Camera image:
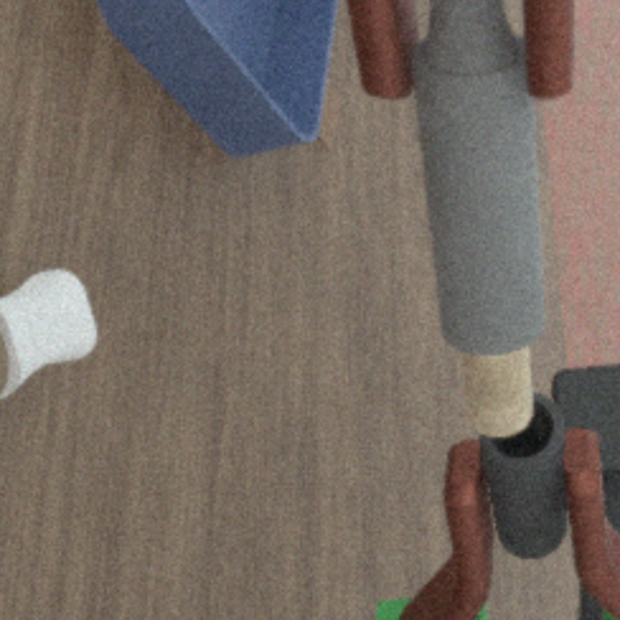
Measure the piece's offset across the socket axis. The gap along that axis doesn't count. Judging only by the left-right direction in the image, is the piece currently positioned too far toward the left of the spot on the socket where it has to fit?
Yes

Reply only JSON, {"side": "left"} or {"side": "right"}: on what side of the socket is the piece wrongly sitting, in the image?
{"side": "left"}

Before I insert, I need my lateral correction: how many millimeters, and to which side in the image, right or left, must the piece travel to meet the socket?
2.5 mm, right

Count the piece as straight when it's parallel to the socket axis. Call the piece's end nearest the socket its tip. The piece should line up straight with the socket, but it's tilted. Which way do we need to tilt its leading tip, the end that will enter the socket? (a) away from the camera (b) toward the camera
a

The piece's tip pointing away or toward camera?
toward
